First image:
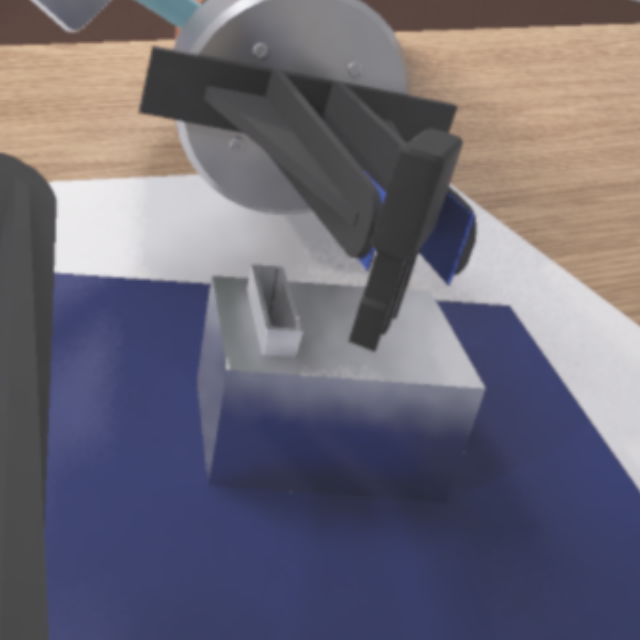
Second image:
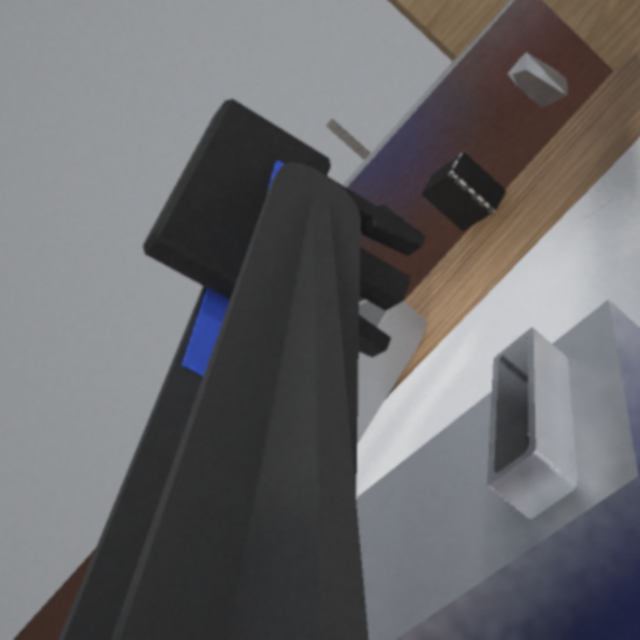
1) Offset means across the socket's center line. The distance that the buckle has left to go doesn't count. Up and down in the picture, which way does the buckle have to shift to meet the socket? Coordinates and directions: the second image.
Down

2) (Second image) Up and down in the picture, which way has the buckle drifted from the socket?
Up

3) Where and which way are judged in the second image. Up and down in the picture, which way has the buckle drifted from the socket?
Up

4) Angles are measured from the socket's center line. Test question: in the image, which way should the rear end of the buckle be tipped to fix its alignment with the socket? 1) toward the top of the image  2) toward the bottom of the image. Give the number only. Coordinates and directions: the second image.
1

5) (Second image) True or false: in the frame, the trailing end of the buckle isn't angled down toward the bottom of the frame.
False

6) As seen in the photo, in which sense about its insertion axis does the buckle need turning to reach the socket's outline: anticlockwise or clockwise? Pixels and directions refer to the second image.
anticlockwise

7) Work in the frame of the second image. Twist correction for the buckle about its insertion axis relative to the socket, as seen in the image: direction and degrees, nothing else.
counterclockwise 29°

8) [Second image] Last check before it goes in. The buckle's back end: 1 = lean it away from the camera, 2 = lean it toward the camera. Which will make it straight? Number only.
1

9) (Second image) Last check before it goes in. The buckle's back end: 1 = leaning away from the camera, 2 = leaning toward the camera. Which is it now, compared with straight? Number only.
2

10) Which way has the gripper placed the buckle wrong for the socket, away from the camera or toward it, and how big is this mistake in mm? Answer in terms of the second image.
Away from the camera, 35.3 mm.

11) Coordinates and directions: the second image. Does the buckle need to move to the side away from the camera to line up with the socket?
No

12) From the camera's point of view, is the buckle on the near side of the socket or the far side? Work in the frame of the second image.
The far side.

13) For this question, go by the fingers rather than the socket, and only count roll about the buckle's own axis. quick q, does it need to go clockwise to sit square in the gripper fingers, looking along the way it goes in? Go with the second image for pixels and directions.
no

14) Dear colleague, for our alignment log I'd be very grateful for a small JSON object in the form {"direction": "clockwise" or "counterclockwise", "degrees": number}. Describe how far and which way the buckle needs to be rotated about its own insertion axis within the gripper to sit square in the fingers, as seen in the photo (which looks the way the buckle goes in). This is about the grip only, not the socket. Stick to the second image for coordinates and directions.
{"direction": "counterclockwise", "degrees": 29}

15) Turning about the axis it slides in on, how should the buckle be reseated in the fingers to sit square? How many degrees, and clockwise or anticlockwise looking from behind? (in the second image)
29 degrees anticlockwise
